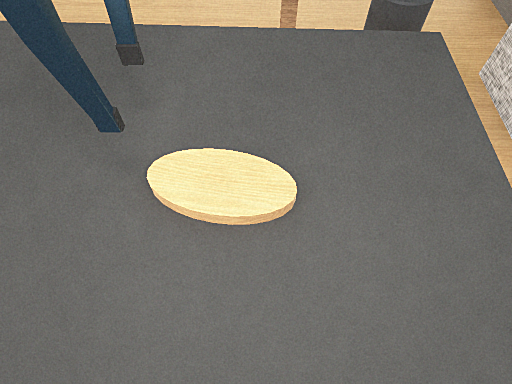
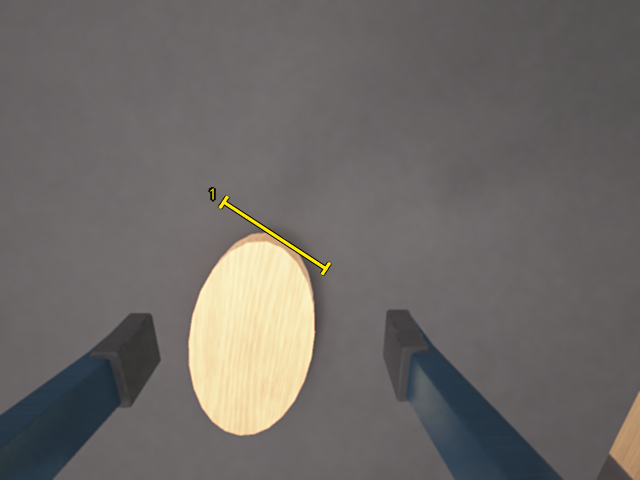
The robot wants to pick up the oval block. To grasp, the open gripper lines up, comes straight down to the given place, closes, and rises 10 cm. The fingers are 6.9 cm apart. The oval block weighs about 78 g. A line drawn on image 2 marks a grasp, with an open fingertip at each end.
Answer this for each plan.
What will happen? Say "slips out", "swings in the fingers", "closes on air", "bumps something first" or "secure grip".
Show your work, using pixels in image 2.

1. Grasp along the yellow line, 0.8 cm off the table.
Open fingertips: (223, 202) and (325, 268)
Way in: clear.
The fingers overlap it by 0.8 cm from their tips.
They meet a corner or a slope.
That's too steep for friction to hold.
Answer: slips out
